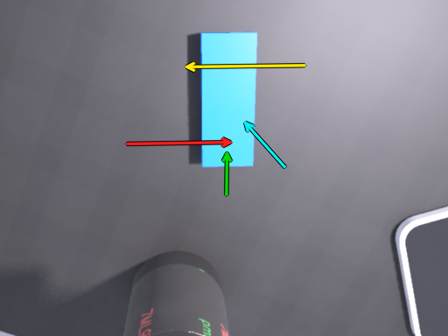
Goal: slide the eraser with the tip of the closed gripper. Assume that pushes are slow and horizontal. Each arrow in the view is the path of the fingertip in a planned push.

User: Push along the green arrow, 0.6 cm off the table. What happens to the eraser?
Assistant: It slides along with almost no turn.
